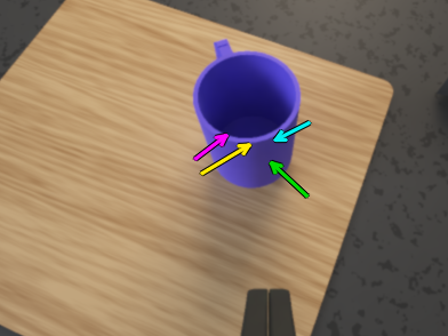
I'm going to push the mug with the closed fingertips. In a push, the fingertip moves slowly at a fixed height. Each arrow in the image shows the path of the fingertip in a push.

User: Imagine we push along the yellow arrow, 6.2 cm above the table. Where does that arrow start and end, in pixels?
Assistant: From (202, 173) to (249, 145)

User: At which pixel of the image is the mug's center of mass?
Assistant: (248, 124)

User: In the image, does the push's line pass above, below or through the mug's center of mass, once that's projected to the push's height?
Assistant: Below it

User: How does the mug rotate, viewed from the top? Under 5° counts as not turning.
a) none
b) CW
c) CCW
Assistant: c
